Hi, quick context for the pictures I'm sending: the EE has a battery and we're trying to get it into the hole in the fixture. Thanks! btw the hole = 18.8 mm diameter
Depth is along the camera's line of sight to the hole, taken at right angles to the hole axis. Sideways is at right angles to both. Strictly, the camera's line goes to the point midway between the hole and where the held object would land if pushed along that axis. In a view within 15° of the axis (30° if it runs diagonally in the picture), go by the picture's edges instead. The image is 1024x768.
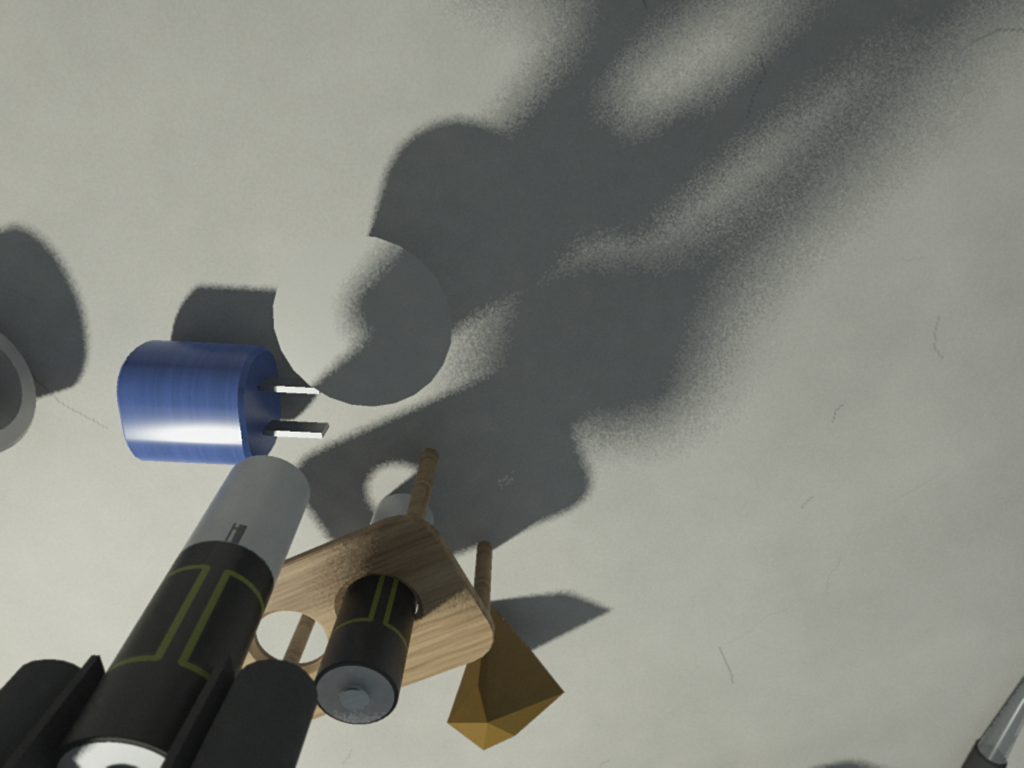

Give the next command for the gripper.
Tilt the battery's back end 4 deg left and 4 deg closer to the camera, pivoting on its tip. Shift the battery 21 mm right and 42 mm farther from the camera. Then push it straight in.

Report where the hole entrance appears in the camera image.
[289, 643]

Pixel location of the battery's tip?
[269, 487]

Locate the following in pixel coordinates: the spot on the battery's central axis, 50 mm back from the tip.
[171, 682]

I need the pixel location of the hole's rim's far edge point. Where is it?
[276, 667]

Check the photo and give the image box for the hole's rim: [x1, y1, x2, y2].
[252, 614, 326, 671]

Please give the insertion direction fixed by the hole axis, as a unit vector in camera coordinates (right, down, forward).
[0.00, -0.38, 0.93]

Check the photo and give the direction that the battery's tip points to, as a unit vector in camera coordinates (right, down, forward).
[-0.03, -0.46, 0.89]

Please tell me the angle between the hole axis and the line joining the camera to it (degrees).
47 deg

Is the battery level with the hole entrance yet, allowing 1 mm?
Yes

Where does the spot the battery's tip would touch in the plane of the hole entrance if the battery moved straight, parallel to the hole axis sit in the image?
[271, 485]

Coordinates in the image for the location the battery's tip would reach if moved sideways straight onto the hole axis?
[288, 646]

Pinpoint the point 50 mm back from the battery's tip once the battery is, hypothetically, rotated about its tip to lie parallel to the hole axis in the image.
[153, 661]
